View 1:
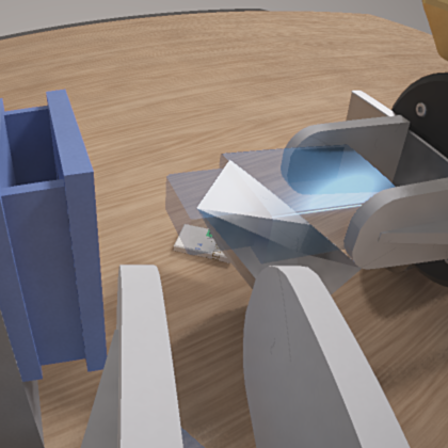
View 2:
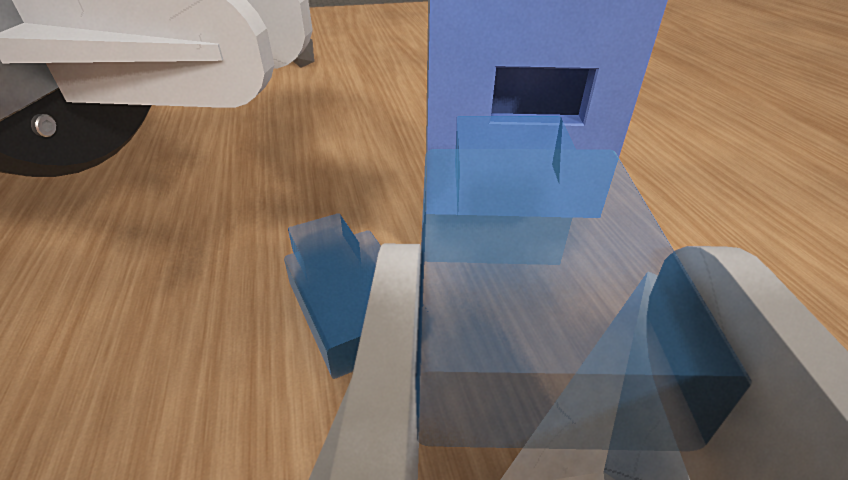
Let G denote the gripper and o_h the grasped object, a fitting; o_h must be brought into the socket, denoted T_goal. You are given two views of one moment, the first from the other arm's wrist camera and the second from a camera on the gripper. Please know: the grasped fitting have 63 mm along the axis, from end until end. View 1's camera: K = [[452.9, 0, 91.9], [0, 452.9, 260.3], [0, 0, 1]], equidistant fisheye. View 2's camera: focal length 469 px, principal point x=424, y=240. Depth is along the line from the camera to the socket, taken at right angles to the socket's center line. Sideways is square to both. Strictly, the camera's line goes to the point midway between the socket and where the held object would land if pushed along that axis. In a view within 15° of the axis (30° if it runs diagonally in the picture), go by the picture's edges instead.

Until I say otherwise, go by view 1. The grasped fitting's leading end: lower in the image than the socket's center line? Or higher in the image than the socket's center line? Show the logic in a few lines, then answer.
Leading end at x=176, y=213, socket at x=83, y=201
Gap along the axis ≈ 22.4 mm
Pushed straight in, it lands at x=89, y=225
Its miss has a component of 25.2 px down in the image
Scale that way ≈ 3.9 px/mm
Offset = 25.2 / 3.9 = 6.5 mm
Final answer: Lower
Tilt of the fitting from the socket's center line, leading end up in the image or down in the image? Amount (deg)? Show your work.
Leading end at x=176, y=213
50 mm back along its center line: x=337, y=193
If it were straight, that would be at x=337, y=193
The difference has a component of 0.0 px up in the image
At about 3.46 px/mm, that's 0.0 / 3.46 = 0.0 mm
Its rear end leans asin(0.0 / 50) = 0° that way
Final answer: 0°
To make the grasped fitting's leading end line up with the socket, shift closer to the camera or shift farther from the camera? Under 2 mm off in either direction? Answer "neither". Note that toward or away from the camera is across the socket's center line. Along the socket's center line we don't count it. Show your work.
View 1: leading end at x=176, y=213, socket at x=83, y=201
View 2: leading end at x=505, y=139, socket at x=541, y=97
Let g be the gap along the axis, d the offset away from view 1's camera, and s the offset downward in view 1
s ≈ 6.5 mm
In view 1 it looks 23.0 mm out along the axis: 1.0 g - 0.07 d = 23.0
In view 2 it looks 4.5 mm out along the axis: 0.43 g + 0.81 d + 0.39 s = 4.5
Solving: g = 22.3 mm, d = -9.4 mm
Final answer: Farther
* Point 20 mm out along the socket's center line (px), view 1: x=155, y=191
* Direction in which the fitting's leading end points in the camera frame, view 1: [-0.99, 0.15, -0.08]
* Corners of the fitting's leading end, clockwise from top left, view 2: x=459, y=115, x=556, y=115, x=548, y=161, x=457, y=160
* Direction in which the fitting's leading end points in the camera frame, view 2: [0.02, -0.63, 0.77]
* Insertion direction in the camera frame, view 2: [0.02, -0.63, 0.77]
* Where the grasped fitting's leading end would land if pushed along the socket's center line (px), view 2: x=495, y=96
